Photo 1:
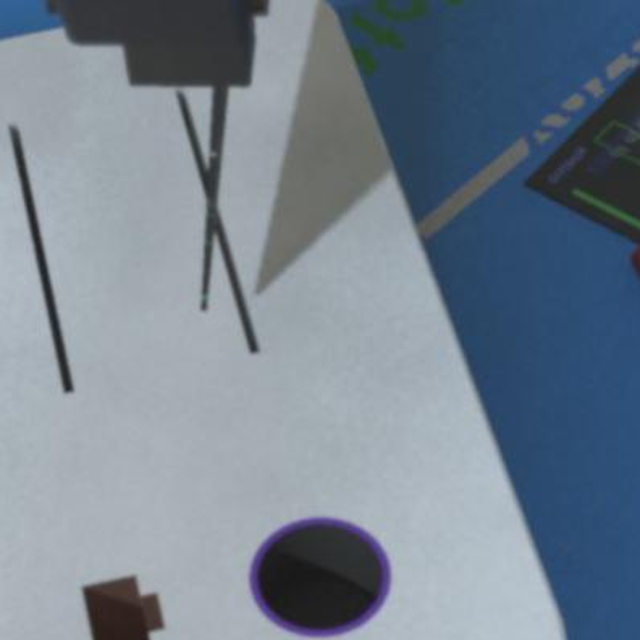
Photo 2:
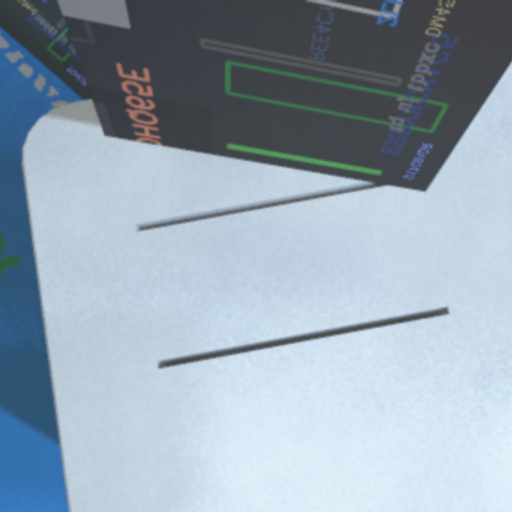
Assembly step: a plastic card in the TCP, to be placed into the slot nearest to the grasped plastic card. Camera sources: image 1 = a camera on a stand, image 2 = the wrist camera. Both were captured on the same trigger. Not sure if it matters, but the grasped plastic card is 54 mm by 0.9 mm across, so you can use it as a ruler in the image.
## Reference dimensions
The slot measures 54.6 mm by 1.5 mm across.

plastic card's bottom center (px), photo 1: (220, 147)
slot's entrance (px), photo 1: (215, 213)
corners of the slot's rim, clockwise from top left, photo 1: (175, 92), (185, 90), (259, 347), (249, 350)
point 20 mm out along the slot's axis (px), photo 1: (204, 114)
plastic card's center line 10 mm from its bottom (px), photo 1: (222, 104)
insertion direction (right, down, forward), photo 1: [0.10, 0.57, 0.81]
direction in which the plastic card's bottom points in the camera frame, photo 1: [-0.01, 0.43, 0.90]
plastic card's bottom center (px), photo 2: (270, 163)
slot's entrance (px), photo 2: (278, 201)
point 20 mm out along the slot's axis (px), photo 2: (267, 155)
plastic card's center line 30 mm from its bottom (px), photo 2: (288, 33)
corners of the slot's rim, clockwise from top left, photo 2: (139, 223), (414, 172), (416, 180), (140, 231)
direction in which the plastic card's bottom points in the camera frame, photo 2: [-0.16, 0.22, 0.96]
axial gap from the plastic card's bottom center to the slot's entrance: 13 mm
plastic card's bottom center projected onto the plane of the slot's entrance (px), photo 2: (278, 193)
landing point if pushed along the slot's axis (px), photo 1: (226, 212)
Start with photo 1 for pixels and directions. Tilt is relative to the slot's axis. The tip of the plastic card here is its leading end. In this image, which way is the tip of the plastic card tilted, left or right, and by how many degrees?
Left, 5 degrees
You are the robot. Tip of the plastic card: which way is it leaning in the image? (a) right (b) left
b
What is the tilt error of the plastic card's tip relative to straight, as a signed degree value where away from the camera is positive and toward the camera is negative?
+10°
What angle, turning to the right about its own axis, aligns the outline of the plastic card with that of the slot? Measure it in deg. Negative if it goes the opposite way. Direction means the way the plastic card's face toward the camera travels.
17
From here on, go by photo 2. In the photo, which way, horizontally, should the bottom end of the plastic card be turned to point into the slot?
Right
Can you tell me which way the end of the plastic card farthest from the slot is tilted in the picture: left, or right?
Right
